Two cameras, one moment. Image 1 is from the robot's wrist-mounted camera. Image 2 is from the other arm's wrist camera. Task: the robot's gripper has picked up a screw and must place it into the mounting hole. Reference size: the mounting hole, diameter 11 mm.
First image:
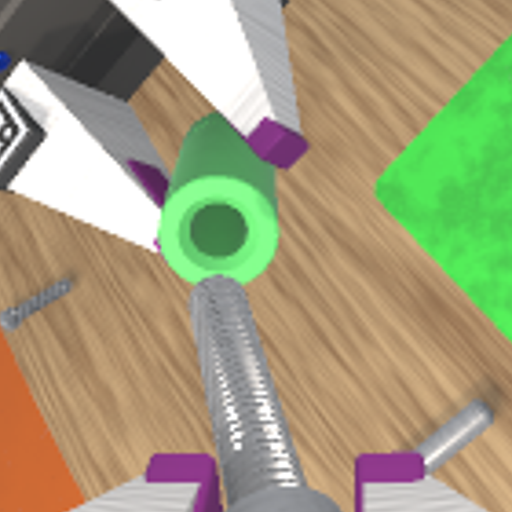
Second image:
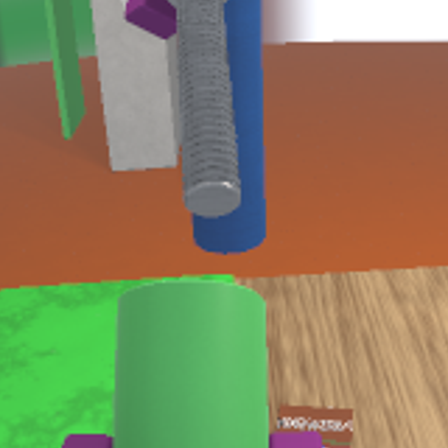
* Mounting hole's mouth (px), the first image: (218, 234)
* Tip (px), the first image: (217, 299)
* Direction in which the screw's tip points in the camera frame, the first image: [-0.25, -0.42, 0.87]
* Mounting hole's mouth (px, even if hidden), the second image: (191, 302)
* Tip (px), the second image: (212, 202)
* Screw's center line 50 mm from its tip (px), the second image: (200, 9)
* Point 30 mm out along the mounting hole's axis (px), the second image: (194, 133)
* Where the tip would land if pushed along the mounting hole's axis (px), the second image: (212, 308)
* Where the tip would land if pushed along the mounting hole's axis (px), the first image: (221, 256)

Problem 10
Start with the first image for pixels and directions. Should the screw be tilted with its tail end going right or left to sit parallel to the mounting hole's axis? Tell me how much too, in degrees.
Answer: Left, 9°

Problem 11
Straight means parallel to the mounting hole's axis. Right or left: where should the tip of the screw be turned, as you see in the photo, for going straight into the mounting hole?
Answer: right

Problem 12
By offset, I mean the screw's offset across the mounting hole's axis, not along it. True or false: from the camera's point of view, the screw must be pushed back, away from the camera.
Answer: False

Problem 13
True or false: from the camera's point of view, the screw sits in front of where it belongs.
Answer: False

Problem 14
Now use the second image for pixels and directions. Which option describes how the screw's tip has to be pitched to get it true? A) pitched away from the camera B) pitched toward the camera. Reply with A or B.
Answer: A
